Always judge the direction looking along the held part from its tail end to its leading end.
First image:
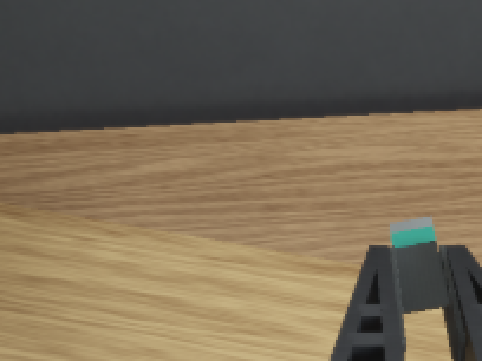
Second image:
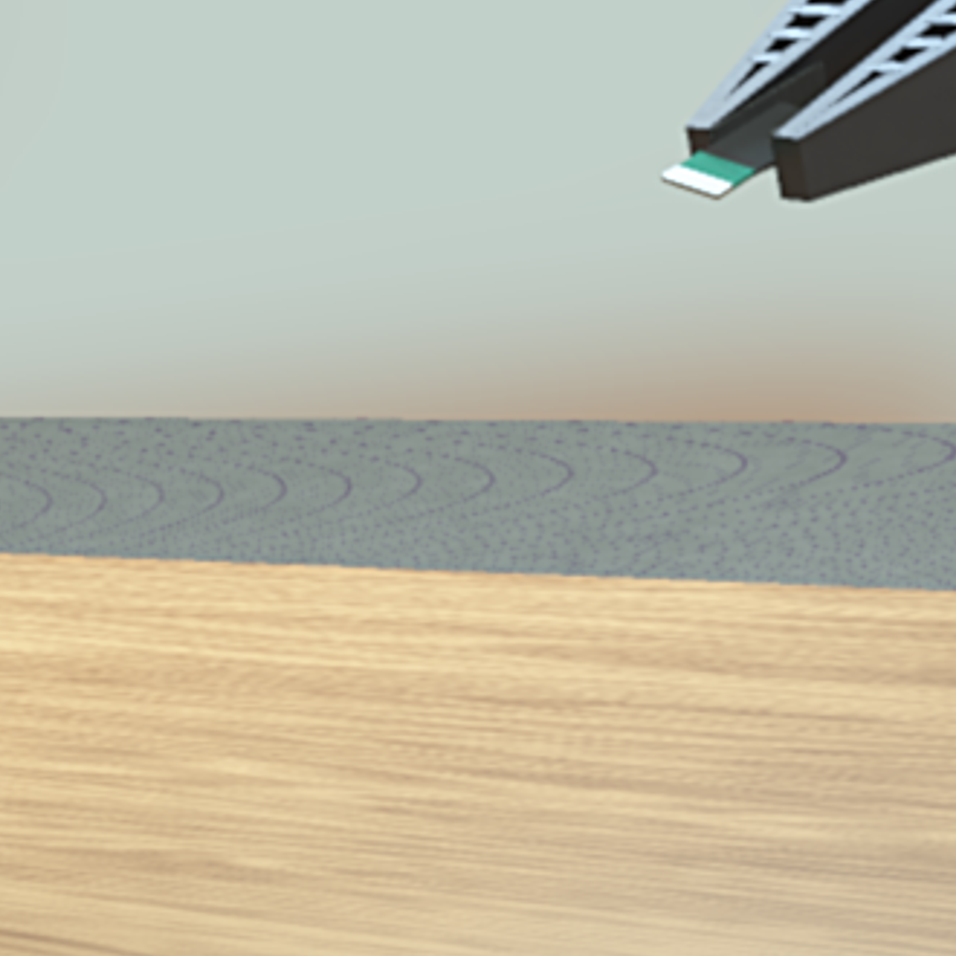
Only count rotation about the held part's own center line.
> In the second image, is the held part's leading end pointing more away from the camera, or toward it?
toward
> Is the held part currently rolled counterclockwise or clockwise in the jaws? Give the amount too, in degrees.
12° counterclockwise
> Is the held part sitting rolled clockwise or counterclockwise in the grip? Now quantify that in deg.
12° counterclockwise
